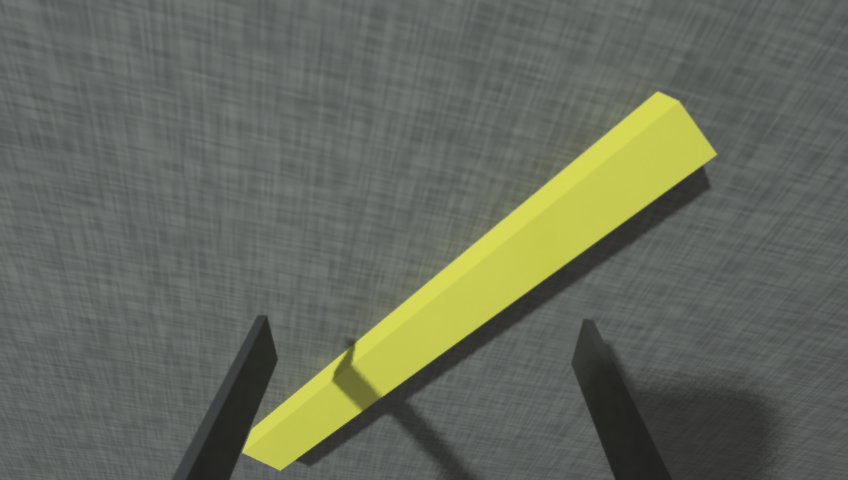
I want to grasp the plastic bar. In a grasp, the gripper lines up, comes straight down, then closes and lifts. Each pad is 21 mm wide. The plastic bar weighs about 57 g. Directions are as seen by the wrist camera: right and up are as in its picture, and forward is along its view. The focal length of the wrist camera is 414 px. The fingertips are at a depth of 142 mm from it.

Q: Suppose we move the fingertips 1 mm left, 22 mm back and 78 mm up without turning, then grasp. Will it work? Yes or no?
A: No
